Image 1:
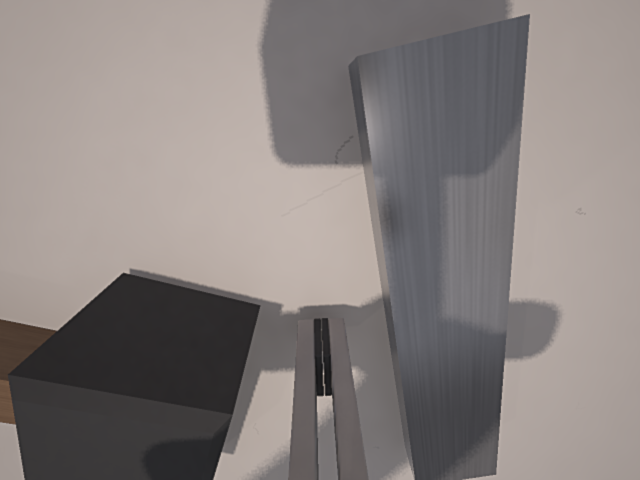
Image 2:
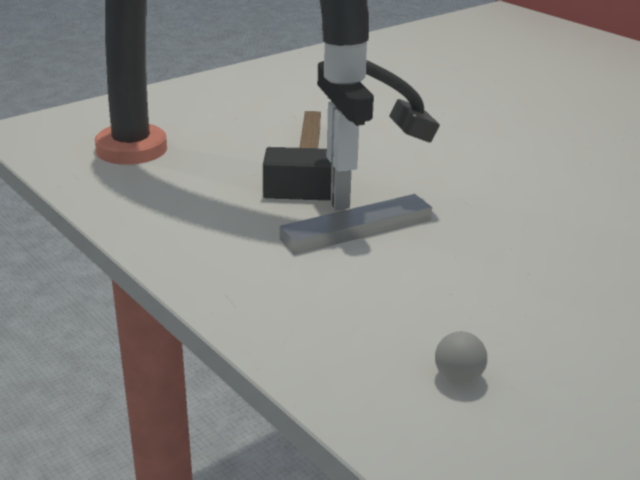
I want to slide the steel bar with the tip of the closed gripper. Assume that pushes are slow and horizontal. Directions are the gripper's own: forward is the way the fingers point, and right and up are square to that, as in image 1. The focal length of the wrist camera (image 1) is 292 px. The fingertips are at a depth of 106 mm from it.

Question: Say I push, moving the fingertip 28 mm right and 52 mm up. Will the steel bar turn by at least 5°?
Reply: Yes.
